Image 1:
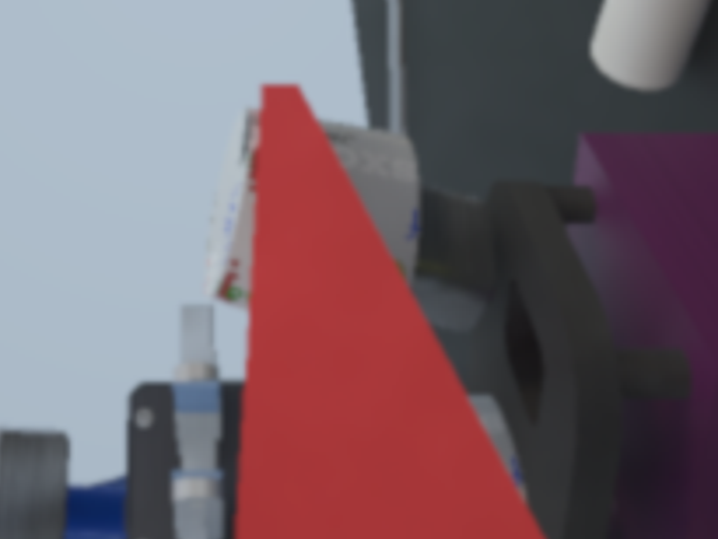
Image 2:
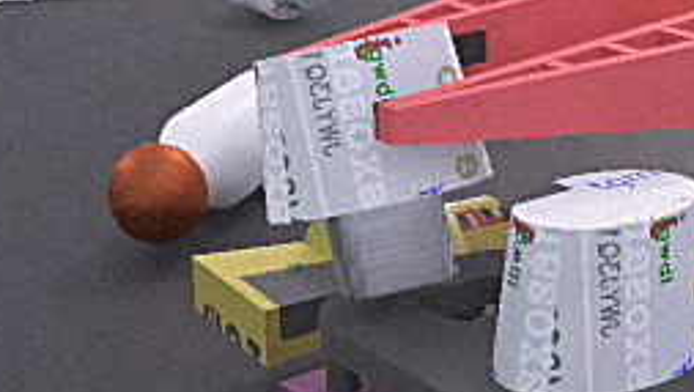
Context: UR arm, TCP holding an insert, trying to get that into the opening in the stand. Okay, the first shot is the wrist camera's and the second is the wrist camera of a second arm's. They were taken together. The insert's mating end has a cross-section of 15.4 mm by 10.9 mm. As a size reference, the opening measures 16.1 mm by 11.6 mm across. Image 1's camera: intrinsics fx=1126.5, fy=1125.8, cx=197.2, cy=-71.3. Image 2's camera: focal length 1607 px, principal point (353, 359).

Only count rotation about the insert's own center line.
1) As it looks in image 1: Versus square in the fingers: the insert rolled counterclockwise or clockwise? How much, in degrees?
Clockwise, 20.4°
